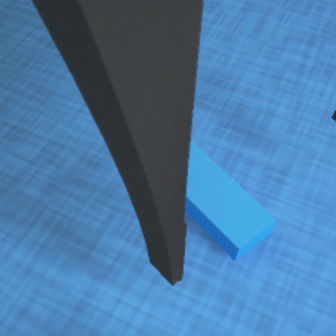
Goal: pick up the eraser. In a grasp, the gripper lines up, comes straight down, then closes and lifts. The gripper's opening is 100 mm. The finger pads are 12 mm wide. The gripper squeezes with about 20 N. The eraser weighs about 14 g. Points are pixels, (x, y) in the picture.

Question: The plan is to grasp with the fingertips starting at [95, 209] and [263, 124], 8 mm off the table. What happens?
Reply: It's held firmly, and lifts cleanly.
